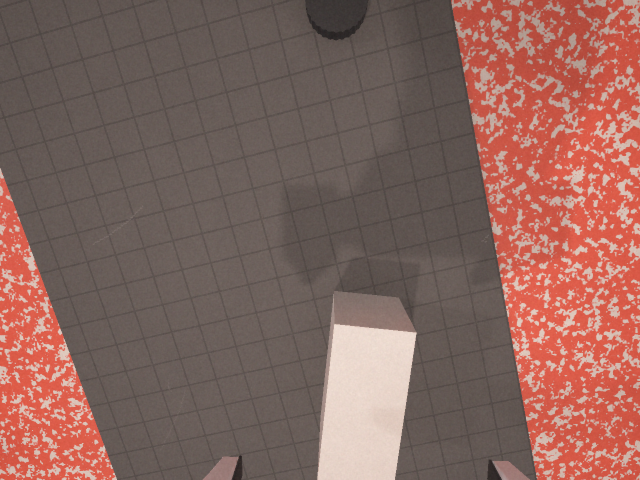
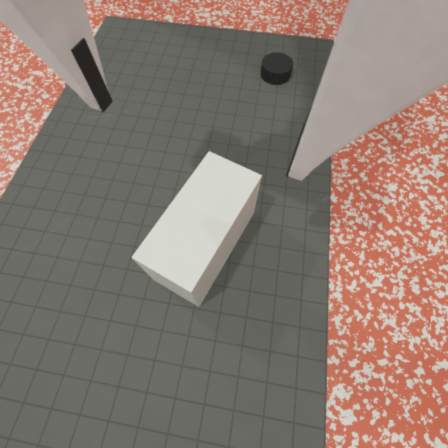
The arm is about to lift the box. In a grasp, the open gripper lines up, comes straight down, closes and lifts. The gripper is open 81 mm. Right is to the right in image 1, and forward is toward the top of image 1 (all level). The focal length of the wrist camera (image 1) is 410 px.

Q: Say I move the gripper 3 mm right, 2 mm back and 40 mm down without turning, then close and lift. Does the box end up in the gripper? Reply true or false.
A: false
